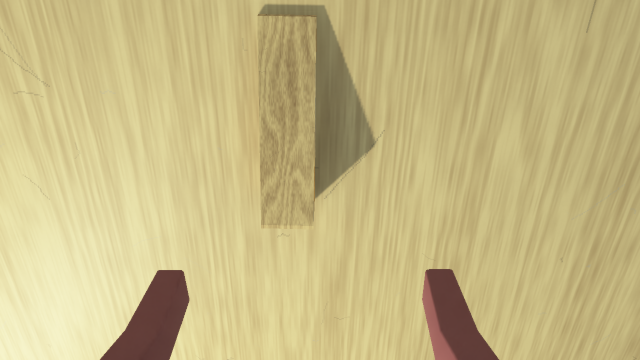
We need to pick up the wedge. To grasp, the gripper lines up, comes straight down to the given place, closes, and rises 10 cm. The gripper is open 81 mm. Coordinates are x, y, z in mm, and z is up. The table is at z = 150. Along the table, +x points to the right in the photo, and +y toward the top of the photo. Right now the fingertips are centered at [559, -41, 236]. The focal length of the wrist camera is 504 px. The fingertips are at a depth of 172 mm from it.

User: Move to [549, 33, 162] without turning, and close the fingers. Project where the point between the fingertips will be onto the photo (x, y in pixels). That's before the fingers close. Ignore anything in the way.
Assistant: [286, 14]

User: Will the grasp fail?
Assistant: Yes

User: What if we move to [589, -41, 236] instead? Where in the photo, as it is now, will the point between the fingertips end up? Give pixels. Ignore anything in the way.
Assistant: [392, 287]

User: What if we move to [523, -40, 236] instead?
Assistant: [199, 282]

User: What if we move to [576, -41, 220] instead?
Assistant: [352, 256]

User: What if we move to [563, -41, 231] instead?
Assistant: [318, 275]
